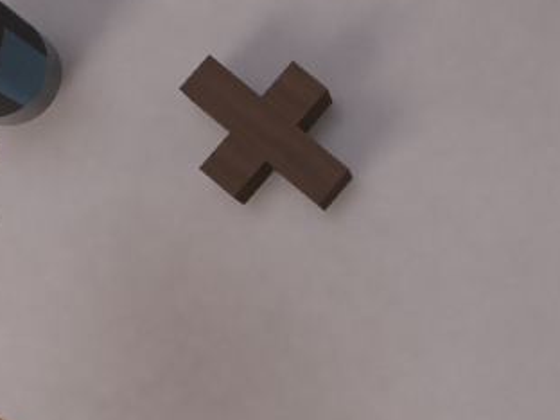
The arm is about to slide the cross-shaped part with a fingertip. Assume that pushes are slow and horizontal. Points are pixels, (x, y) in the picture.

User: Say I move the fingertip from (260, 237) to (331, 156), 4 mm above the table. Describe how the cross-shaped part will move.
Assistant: It slides, and turns counterclockwise by about 30° (seen from above).
